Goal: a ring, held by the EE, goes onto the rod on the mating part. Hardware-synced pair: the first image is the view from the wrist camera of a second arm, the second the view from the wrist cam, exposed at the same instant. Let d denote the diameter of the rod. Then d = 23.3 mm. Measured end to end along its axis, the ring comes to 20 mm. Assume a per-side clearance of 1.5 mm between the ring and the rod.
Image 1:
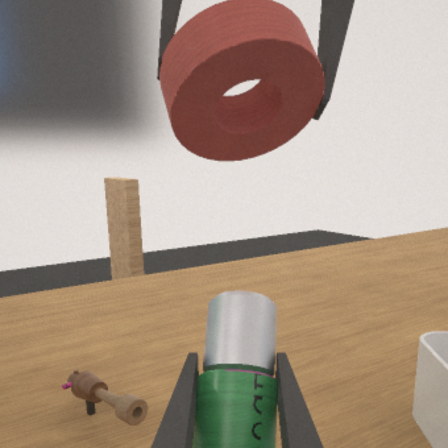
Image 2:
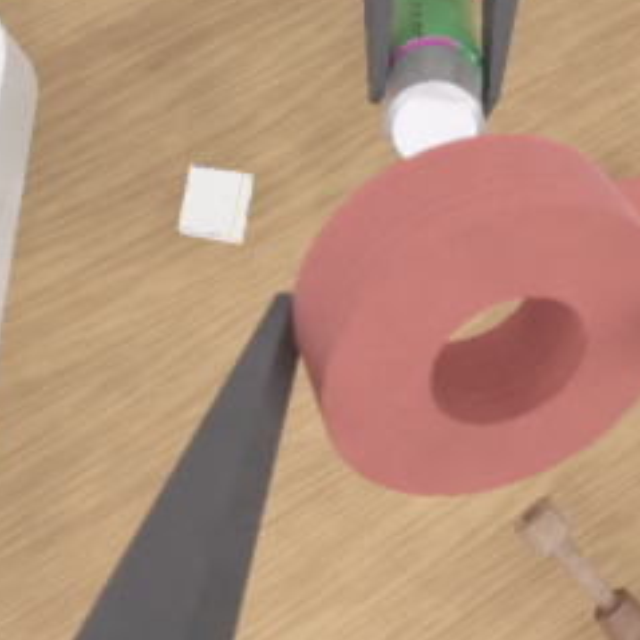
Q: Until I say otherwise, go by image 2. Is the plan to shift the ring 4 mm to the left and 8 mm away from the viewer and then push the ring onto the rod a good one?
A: Not yet. Swing the ring's tail end 17° to the left and 8° toward the viewer, pivoting on its leading end. Then make that move, and guide it straight on.
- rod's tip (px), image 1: (243, 301)
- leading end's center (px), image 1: (248, 108)
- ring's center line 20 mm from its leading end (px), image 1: (235, 69)
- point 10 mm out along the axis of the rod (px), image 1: (244, 274)
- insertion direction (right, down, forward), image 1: [-0.06, 0.94, -0.35]
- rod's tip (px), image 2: (434, 131)
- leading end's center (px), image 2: (465, 282)
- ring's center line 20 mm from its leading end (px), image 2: (509, 361)
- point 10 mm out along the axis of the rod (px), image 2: (435, 150)
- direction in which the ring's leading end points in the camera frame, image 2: [-0.36, -0.56, 0.75]
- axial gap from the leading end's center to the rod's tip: 74 mm
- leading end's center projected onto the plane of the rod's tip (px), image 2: (451, 100)
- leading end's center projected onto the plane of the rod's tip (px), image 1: (236, 291)
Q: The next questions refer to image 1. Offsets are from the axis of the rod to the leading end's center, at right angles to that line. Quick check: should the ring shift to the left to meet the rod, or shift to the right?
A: It should shift to the right.
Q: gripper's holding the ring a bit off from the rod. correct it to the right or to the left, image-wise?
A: to the right
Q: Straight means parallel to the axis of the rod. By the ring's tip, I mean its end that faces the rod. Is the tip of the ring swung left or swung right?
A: It's swung right.
